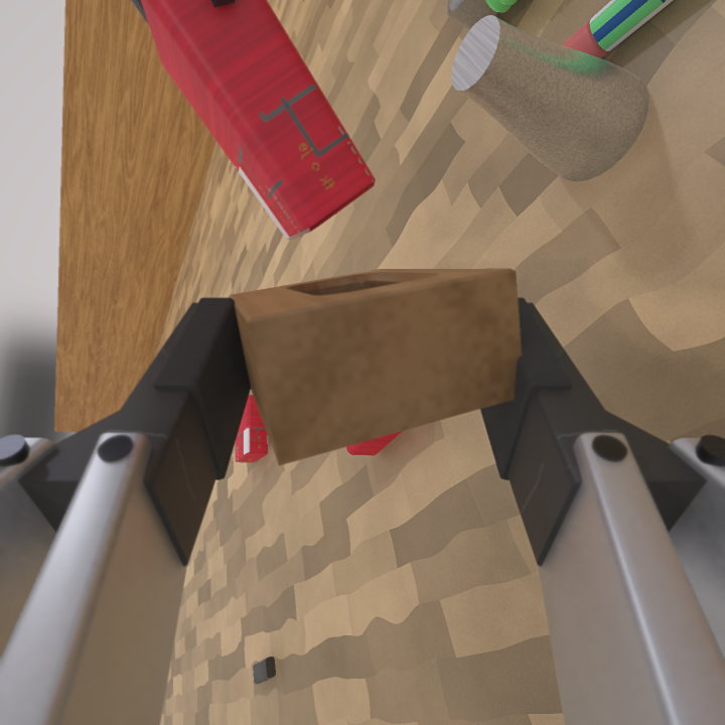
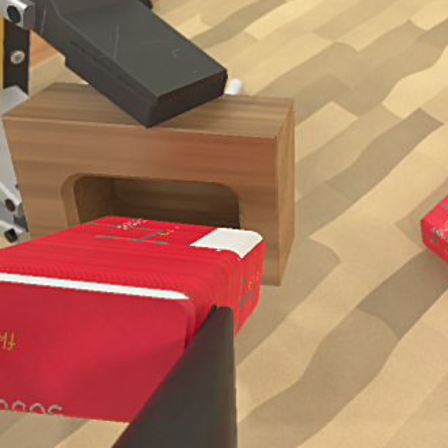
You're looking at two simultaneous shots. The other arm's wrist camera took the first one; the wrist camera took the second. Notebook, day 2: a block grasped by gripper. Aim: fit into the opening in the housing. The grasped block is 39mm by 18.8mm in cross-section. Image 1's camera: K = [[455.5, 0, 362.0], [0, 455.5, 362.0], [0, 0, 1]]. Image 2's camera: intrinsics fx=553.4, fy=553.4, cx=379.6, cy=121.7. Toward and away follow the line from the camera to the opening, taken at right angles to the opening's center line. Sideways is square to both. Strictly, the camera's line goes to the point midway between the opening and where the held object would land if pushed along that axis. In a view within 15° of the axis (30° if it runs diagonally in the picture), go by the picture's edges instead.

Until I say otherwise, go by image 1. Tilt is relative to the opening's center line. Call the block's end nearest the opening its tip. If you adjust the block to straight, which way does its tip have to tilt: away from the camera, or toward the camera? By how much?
Toward the camera, 7 degrees
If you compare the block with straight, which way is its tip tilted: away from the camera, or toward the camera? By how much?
Away from the camera, 7 degrees
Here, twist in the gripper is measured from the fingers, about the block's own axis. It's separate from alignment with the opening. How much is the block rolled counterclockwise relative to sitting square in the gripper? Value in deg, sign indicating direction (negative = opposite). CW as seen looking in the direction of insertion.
-7
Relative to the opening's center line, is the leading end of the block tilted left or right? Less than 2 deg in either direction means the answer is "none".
right
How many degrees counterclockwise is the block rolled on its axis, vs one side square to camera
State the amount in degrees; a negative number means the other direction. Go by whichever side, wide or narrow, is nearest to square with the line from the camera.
13
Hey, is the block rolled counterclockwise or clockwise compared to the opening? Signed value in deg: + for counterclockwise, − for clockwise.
-2
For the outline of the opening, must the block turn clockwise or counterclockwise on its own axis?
counterclockwise
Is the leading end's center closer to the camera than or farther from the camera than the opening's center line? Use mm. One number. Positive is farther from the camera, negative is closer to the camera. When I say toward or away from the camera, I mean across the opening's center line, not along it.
11.2
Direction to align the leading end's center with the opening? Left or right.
right
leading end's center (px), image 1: (326, 216)
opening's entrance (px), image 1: (352, 281)
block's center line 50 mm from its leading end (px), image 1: (189, 9)
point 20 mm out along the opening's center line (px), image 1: (338, 190)
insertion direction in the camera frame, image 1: [0.15, 0.96, 0.25]
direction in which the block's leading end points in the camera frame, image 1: [0.55, 0.77, 0.33]
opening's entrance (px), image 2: (155, 221)
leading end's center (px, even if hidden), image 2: (178, 263)
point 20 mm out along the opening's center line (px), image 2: (119, 273)
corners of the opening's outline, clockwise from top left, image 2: (65, 178), (235, 190), (239, 262), (80, 250)
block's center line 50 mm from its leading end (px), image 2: (52, 346)
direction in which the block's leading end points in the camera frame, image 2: [-0.01, 0.02, 1.00]
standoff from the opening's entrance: 15.9 mm
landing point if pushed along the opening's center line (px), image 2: (200, 223)
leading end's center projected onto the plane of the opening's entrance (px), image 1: (337, 280)
